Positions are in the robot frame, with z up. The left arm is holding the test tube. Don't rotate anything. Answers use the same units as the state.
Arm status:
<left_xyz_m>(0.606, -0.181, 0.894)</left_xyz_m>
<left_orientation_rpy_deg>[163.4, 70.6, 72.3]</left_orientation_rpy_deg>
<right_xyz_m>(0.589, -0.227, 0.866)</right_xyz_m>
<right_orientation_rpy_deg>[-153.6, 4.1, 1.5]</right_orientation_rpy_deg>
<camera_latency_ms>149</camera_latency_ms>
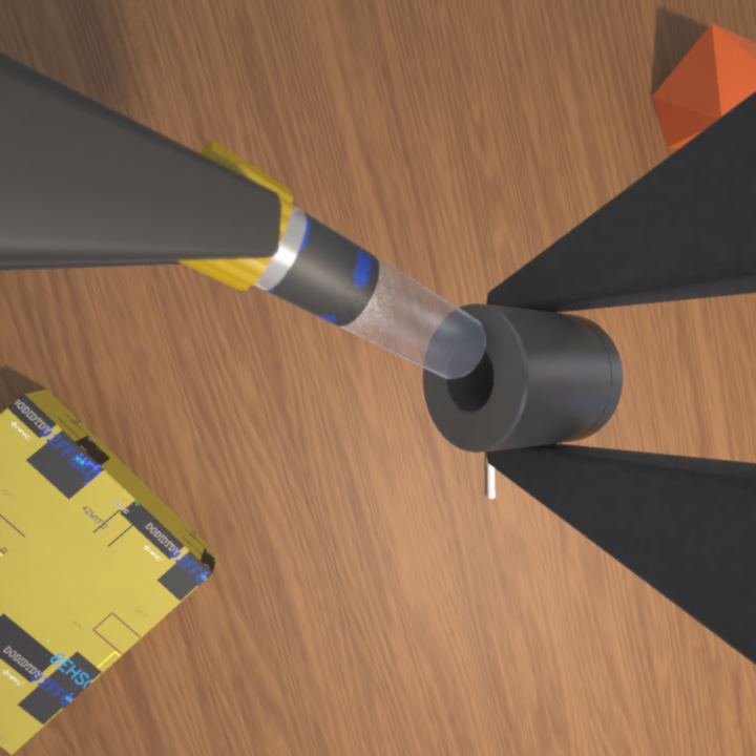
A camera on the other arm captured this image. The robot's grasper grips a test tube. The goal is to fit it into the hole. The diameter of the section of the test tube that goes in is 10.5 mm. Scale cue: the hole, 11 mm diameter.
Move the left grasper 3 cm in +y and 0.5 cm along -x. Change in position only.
(-0.005, 0.030, 0.000)
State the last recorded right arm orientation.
[-153.6, 4.1, 1.5]
